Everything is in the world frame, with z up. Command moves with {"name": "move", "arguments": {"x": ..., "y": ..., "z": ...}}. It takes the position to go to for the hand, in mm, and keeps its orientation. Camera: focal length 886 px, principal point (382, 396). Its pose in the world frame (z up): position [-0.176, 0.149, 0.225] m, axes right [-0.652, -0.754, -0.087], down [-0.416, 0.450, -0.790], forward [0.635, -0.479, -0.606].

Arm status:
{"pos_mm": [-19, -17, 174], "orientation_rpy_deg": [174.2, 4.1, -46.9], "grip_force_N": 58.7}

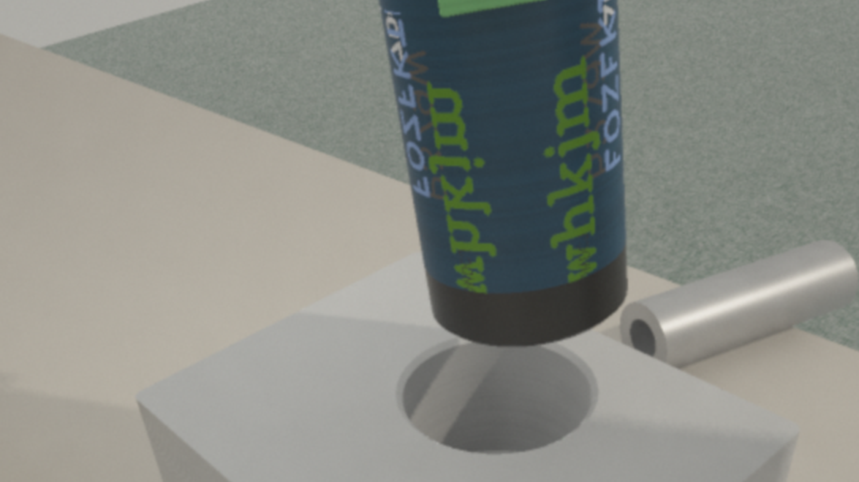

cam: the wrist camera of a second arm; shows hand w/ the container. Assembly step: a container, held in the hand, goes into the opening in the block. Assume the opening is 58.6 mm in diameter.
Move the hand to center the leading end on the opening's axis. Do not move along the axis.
{"name": "move", "arguments": {"x": -12, "y": -10, "z": 174}}
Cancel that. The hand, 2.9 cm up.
{"name": "move", "arguments": {"x": -19, "y": -17, "z": 203}}
